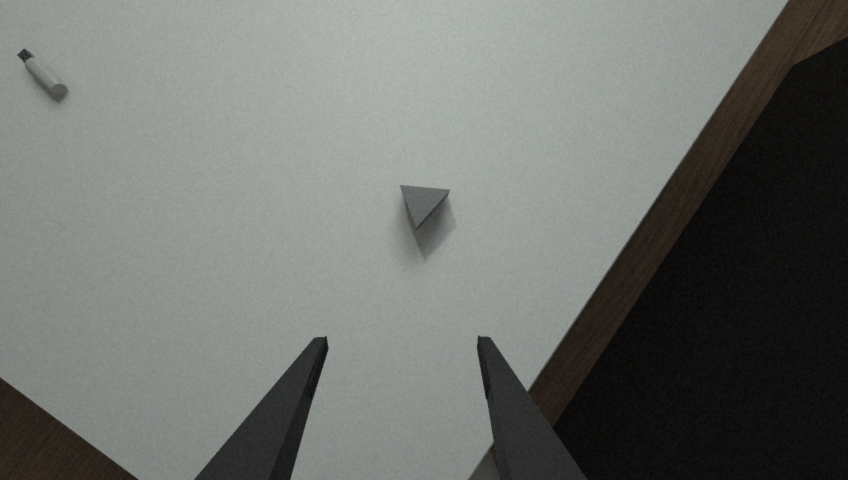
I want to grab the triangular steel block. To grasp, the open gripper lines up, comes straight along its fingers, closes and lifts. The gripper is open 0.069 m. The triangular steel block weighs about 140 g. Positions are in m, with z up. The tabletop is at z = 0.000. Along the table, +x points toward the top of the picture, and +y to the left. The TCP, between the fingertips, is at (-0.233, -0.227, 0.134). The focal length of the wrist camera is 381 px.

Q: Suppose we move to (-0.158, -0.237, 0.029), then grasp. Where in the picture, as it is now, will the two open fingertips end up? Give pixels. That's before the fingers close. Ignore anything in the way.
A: (377, 209) and (469, 209)

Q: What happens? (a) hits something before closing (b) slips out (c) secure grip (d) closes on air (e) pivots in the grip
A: b

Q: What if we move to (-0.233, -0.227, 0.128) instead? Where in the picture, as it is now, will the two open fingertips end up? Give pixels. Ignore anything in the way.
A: (330, 339) and (475, 339)

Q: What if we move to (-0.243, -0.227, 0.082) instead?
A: (349, 339) and (465, 339)
